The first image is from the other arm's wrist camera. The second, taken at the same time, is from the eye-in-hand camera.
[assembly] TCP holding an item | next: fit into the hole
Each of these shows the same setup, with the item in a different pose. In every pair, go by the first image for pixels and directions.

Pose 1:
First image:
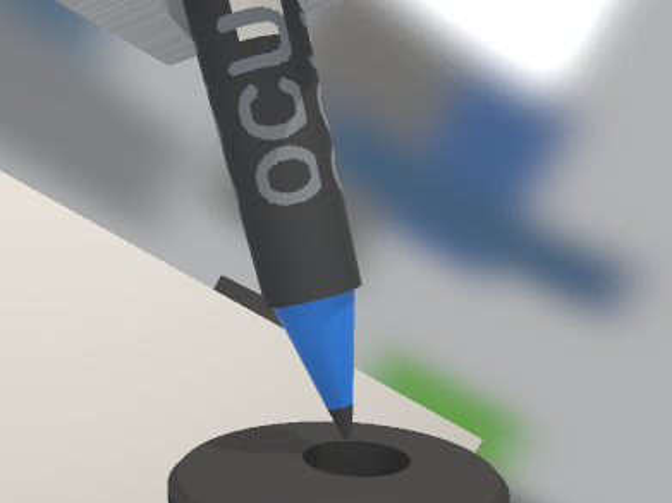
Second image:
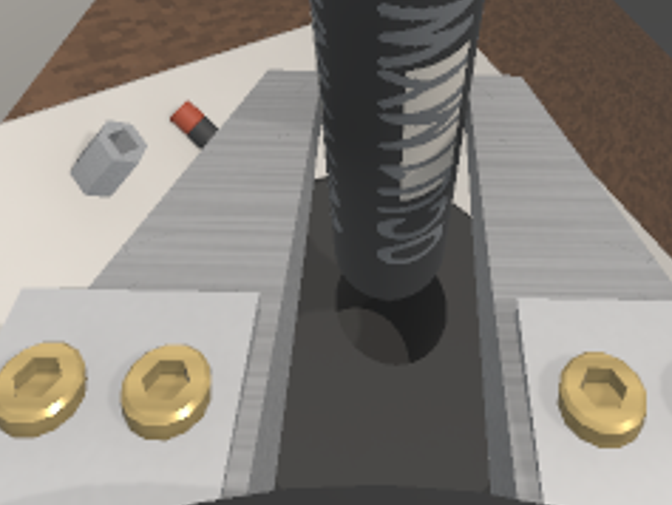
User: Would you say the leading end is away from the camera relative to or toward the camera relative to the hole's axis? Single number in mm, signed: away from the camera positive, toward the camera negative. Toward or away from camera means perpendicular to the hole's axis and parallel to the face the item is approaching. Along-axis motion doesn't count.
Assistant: 0
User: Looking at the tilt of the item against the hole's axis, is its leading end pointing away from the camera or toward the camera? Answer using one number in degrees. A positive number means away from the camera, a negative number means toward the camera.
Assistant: 5
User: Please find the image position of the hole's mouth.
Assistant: [356, 457]
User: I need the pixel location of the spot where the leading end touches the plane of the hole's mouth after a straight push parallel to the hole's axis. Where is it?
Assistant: [346, 457]
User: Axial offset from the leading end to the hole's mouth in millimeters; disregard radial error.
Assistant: 4 mm

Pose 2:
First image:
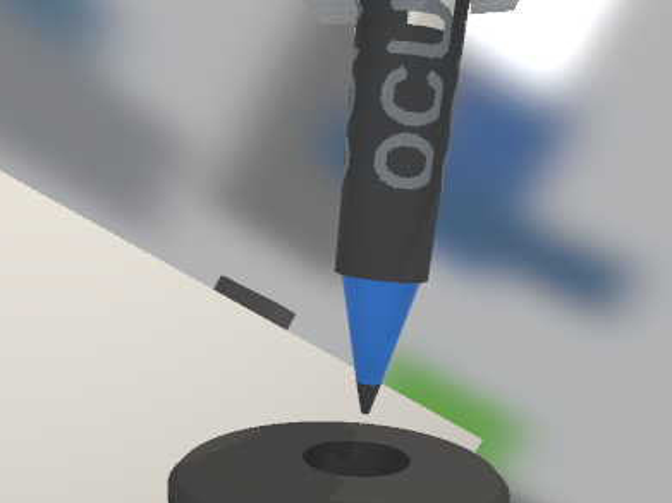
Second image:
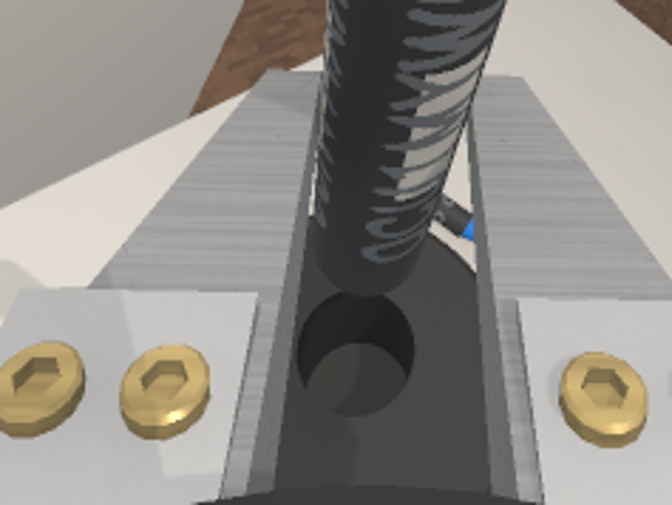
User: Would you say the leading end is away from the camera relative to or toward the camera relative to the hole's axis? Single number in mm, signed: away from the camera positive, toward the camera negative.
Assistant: 6
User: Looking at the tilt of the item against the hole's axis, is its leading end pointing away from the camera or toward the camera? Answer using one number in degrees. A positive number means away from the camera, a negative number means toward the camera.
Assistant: 7
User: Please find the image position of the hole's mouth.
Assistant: [356, 457]
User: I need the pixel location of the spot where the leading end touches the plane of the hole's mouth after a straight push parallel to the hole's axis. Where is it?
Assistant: [363, 446]
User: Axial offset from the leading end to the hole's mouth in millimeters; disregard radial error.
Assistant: 7 mm
